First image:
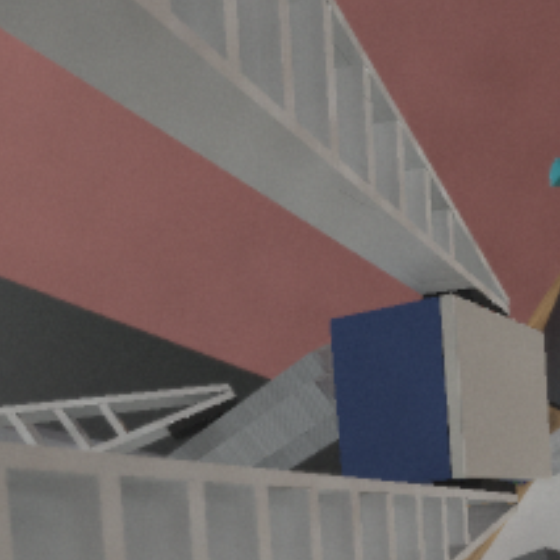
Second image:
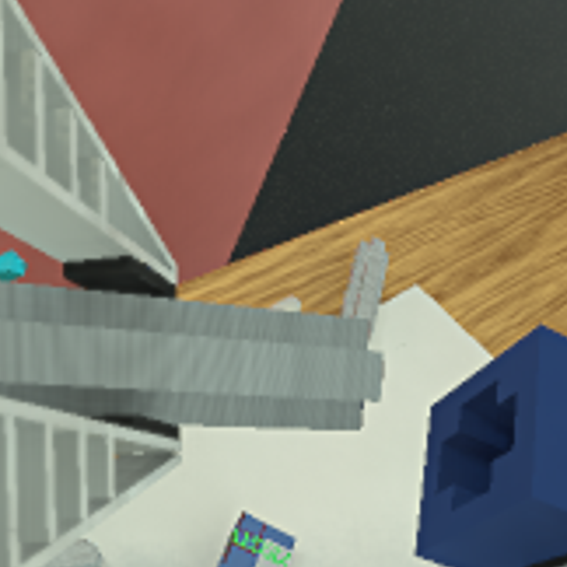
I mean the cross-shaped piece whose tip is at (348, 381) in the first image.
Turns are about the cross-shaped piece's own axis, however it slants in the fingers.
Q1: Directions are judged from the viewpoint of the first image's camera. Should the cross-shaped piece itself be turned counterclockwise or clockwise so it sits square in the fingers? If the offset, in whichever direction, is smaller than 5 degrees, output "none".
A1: clockwise

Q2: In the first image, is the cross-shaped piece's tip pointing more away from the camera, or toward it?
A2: toward

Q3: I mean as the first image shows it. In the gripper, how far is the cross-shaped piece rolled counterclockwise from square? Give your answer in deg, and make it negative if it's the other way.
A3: 11

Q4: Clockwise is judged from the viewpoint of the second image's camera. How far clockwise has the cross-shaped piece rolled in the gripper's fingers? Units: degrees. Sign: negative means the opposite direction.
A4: 11
